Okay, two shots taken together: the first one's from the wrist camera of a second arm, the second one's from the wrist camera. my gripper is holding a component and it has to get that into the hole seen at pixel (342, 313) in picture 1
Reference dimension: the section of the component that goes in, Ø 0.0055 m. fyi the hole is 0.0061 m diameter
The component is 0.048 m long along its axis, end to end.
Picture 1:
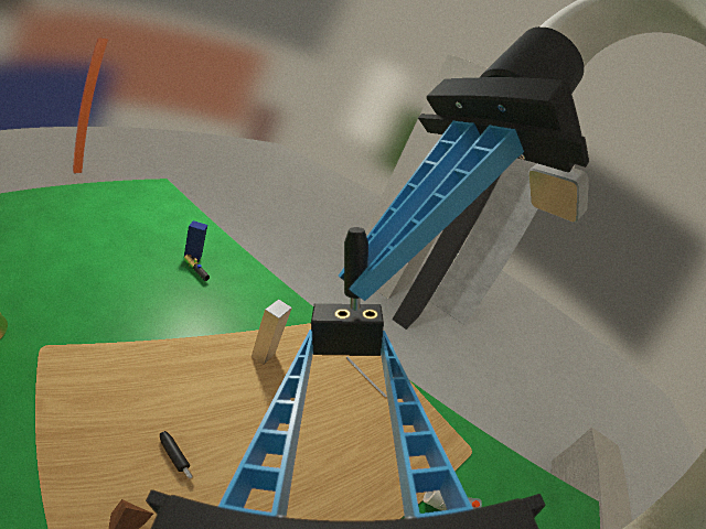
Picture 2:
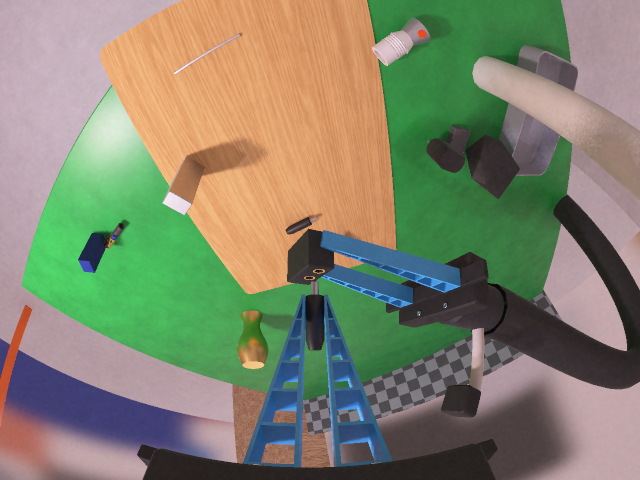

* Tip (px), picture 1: (355, 308)
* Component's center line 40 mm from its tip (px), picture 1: (356, 244)
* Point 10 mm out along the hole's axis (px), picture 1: (342, 299)
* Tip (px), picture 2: (314, 281)
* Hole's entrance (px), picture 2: (309, 277)
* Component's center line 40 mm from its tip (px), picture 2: (314, 338)
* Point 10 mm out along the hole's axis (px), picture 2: (309, 291)
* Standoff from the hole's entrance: 4.5 mm
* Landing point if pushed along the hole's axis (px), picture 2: (314, 275)
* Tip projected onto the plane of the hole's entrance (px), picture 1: (354, 314)
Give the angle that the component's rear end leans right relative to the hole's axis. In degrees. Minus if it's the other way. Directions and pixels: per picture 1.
0
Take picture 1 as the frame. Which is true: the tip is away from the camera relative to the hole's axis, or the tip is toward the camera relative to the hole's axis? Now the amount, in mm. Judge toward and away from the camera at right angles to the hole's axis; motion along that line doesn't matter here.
Toward, 0.8 mm
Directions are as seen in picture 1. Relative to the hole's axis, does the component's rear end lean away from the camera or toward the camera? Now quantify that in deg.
0°
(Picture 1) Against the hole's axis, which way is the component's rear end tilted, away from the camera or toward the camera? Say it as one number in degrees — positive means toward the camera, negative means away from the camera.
0
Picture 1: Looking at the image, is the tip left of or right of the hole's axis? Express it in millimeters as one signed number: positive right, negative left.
7.1
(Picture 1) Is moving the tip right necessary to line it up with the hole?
No
